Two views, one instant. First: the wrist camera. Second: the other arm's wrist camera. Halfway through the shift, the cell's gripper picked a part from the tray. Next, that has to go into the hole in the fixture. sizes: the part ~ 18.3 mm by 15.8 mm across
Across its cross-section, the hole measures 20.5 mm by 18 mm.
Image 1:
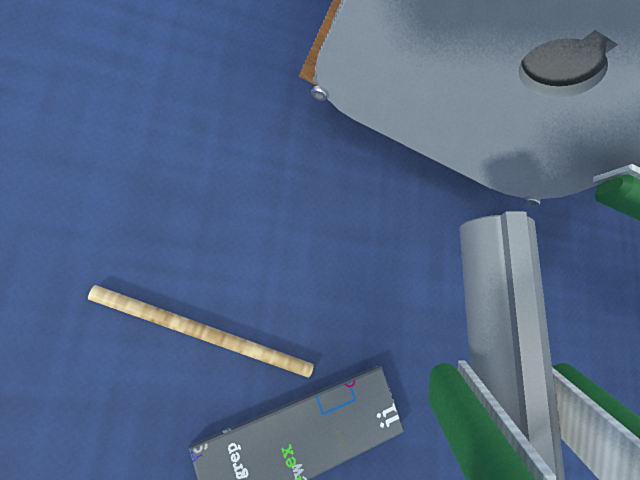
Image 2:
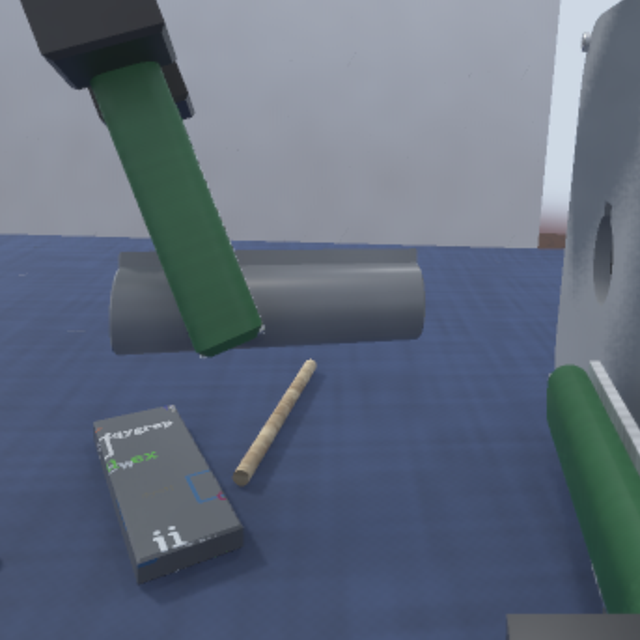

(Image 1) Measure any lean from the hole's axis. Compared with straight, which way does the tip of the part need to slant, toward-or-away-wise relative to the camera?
Away from the camera
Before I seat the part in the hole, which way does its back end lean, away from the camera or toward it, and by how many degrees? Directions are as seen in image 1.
Away from the camera, by 12 degrees.
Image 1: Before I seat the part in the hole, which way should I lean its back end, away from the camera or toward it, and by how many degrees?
Toward the camera, by 12 degrees.
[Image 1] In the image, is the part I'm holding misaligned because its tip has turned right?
No
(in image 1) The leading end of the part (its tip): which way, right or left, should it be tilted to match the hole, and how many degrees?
Right, 15°
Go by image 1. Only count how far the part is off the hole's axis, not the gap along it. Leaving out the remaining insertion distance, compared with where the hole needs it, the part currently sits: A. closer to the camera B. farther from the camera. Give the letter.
B
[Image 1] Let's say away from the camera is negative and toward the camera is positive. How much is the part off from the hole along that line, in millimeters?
-9.2 mm
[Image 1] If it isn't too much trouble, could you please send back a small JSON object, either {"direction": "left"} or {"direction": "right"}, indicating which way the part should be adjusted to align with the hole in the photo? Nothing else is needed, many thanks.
{"direction": "right"}
